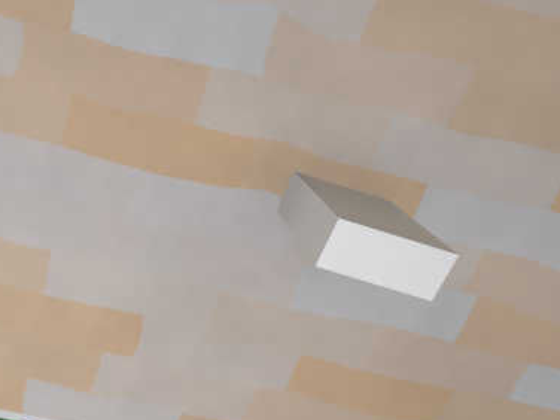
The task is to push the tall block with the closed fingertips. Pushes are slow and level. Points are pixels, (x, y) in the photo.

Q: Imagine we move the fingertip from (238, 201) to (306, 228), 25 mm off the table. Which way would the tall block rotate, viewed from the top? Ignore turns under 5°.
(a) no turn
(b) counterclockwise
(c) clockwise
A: b
